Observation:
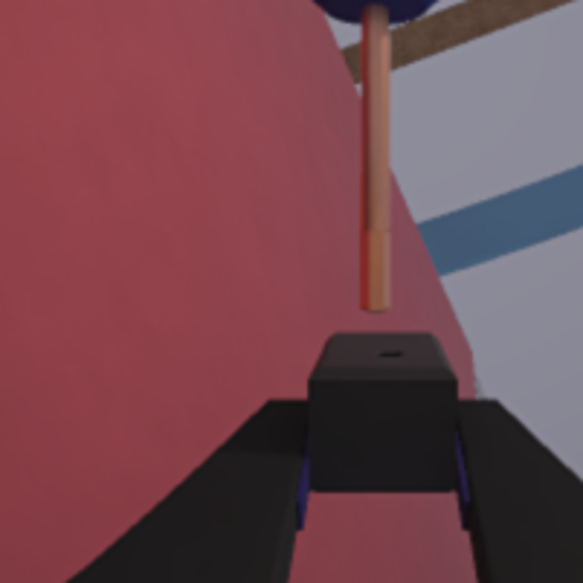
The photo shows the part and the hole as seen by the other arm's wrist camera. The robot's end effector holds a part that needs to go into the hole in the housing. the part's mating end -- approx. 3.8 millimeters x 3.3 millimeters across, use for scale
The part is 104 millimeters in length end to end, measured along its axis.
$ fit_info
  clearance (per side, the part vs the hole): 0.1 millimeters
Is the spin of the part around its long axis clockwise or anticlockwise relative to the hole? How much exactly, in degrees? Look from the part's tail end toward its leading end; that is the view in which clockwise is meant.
Unclear from this view: somewhere between 30 deg clockwise and 14 deg anticlockwise. I'd look again from closer, or from another side.
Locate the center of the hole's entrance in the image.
[389, 353]
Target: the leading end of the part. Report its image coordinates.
[375, 310]
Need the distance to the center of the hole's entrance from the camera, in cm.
9.3 cm
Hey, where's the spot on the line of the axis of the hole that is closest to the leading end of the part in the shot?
[389, 306]
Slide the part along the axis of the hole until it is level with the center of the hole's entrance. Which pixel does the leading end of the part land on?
[375, 359]
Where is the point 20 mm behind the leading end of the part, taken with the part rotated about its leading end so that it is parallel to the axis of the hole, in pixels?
[375, 152]
